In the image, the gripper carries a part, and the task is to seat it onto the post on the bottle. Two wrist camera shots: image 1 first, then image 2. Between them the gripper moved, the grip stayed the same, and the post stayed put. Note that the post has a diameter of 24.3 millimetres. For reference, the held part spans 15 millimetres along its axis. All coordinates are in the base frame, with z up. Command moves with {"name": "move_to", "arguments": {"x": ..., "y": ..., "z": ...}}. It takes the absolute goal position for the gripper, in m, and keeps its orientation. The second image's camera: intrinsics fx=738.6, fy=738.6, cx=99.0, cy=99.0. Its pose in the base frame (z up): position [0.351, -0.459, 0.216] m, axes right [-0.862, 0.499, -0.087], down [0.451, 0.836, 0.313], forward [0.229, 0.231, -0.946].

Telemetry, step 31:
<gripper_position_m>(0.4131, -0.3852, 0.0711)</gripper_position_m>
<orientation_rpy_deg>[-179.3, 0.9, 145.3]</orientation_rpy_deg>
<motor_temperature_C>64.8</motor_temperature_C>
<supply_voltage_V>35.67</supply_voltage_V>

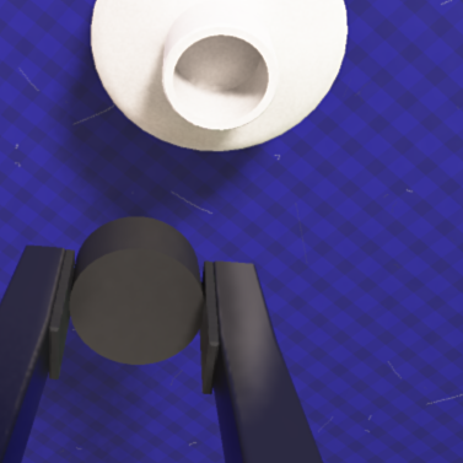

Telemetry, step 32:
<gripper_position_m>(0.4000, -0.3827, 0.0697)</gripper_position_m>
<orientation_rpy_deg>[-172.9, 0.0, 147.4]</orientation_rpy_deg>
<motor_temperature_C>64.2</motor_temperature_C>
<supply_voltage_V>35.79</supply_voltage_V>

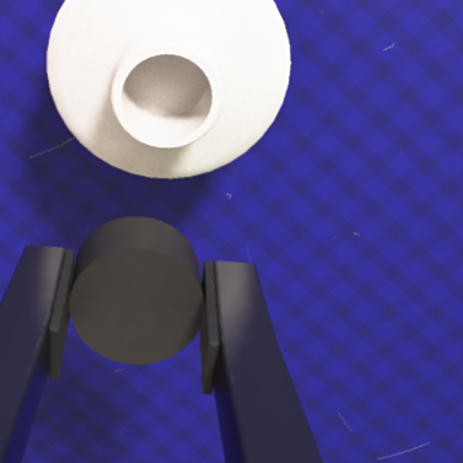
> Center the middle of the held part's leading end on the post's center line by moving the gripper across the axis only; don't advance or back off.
{"name": "move_to", "arguments": {"x": 0.3744, "y": -0.4154, "z": 0.0697}}
